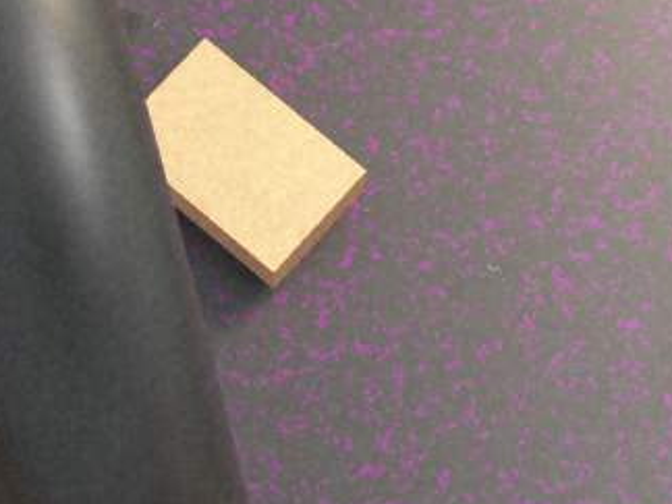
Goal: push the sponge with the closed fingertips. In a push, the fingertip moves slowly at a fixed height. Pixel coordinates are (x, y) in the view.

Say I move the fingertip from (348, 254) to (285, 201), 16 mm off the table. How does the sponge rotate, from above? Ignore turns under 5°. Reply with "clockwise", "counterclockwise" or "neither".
neither
